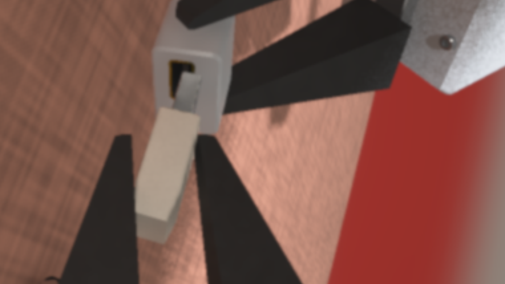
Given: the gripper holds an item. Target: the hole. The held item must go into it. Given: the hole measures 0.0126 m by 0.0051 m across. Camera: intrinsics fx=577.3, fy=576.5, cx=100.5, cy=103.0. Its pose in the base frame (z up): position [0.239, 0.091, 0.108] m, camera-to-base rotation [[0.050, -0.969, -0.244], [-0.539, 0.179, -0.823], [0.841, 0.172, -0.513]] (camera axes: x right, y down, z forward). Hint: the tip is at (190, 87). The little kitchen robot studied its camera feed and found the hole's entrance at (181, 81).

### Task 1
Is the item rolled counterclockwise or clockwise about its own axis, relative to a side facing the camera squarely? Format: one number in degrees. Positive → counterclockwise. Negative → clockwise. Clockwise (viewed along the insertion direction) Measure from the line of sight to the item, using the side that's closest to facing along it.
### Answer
5
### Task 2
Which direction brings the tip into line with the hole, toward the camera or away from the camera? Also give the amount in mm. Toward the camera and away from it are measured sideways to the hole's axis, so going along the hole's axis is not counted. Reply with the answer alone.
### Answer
2.0 mm away
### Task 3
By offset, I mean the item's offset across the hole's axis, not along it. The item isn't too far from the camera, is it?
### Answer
No, it isn't.
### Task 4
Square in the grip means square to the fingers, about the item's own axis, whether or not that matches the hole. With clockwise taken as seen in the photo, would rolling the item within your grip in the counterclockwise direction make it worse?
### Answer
Yes
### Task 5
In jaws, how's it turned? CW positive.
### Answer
-3°
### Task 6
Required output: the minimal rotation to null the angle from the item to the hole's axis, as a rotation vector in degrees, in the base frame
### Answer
[1, 3, -8]
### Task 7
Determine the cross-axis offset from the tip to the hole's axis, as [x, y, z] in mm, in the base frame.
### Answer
[-1.1, -0.1, -3.0]
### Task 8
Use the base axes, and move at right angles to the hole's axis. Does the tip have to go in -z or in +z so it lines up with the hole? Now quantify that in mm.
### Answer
3.0 mm -z
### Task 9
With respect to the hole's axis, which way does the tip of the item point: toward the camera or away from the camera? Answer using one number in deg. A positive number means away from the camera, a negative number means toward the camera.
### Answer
-8
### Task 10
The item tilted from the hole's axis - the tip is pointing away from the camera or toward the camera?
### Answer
Toward
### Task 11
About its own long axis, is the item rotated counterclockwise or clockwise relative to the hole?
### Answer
Clockwise
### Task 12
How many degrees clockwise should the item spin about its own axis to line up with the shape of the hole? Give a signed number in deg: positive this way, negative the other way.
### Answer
-6
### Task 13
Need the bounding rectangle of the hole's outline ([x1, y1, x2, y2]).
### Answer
[170, 61, 192, 100]
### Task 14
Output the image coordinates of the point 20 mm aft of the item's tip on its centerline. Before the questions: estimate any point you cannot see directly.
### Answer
(169, 159)
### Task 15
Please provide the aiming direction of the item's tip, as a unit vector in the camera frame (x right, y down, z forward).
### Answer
[0.31, -0.81, 0.50]
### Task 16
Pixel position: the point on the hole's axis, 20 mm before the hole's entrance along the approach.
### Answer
(162, 143)
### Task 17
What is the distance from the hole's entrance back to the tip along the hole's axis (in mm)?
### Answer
3.1
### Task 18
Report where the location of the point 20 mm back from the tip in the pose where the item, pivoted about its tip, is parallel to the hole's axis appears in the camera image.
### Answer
(171, 152)
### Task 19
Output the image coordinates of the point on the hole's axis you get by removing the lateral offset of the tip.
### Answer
(179, 90)
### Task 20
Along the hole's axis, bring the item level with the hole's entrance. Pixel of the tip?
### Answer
(193, 78)
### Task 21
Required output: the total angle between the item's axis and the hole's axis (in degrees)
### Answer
8
